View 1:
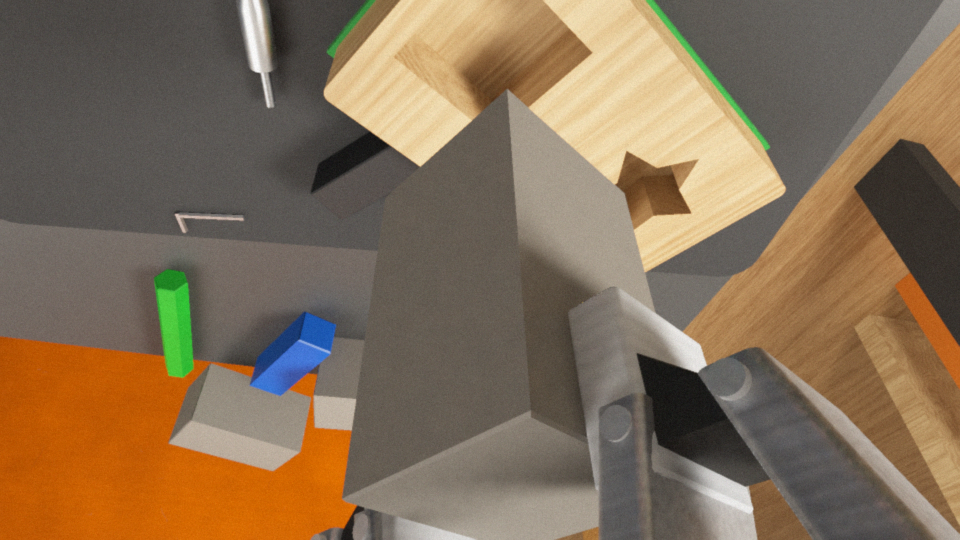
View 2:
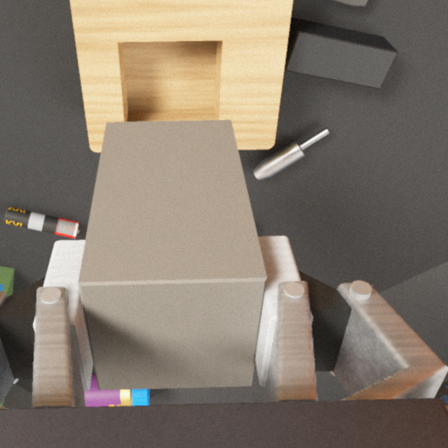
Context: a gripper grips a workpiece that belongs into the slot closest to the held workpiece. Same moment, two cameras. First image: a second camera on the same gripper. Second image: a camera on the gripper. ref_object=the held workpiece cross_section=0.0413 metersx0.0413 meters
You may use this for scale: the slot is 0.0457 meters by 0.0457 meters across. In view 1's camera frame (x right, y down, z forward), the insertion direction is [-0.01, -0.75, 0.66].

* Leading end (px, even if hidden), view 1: [504, 193]
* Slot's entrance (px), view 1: [493, 54]
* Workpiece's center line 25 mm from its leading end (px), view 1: [509, 270]
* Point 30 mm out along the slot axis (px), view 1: [495, 107]
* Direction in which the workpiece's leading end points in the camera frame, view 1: [-0.01, -0.75, 0.66]
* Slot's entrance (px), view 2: [171, 90]
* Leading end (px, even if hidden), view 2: [169, 172]
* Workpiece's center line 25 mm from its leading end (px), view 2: [171, 215]
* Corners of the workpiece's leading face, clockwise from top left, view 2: [108, 122], [229, 120], [223, 215], [118, 217]
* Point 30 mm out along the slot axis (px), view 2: [171, 121]
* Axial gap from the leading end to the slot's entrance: 68 mm
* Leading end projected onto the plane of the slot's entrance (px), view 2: [168, 89]
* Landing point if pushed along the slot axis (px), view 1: [496, 52]
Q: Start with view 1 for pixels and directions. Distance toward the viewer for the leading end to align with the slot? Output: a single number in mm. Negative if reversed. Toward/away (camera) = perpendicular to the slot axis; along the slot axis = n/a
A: -1
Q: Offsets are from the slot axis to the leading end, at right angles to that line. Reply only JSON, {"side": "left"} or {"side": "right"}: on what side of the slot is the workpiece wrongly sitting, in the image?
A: {"side": "right"}
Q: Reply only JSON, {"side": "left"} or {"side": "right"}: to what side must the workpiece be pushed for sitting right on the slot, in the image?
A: {"side": "left"}
